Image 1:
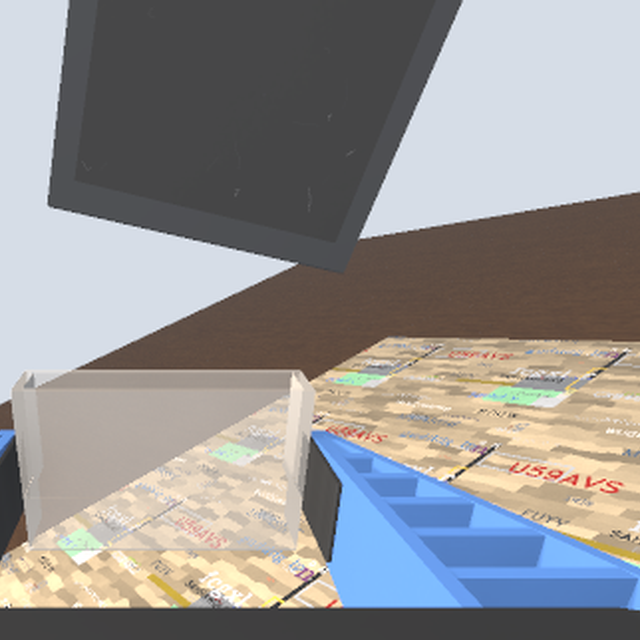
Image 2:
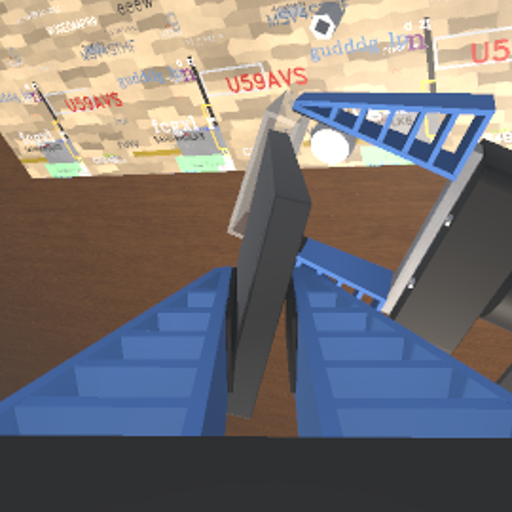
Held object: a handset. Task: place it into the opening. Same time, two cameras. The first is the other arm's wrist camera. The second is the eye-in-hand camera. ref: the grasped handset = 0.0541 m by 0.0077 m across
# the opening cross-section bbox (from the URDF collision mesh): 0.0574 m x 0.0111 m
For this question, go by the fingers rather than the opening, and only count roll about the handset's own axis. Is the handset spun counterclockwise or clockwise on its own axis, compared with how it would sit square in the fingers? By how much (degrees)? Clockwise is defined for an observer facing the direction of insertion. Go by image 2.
clockwise, 14°

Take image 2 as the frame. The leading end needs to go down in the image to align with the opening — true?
yes

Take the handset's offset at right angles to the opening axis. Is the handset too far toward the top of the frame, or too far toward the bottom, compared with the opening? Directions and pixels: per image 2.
Too far toward the top

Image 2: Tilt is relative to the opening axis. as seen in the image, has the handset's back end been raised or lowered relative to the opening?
it's been raised.

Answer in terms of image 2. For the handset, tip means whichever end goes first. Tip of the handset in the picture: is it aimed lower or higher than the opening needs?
lower

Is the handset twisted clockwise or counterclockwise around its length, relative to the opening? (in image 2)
counterclockwise

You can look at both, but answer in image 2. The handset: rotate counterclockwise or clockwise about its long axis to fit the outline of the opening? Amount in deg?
clockwise, 6°

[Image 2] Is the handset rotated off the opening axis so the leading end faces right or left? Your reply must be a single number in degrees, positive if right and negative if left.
-15

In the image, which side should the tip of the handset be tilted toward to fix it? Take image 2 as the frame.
Right
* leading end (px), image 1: [200, 235]
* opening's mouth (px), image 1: [162, 379]
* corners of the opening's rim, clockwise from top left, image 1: [33, 372], [292, 372], [303, 388], [22, 388]
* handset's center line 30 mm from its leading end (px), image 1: [255, 31]
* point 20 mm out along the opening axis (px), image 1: [162, 282]
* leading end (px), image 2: [261, 200]
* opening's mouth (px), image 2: [260, 182]
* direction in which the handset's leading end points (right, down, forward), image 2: [0.02, -0.41, 0.91]
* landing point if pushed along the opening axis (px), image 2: [279, 174]
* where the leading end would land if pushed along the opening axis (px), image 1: [196, 390]

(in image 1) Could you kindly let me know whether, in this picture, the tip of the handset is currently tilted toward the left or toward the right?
The tip is tilted toward the left.

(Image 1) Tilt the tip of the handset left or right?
Right

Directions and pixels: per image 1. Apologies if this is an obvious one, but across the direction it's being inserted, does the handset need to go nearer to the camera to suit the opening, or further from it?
further

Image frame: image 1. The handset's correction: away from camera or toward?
Away from the camera.

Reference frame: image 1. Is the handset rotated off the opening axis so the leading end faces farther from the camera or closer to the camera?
farther

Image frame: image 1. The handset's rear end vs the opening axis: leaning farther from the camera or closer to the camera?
closer
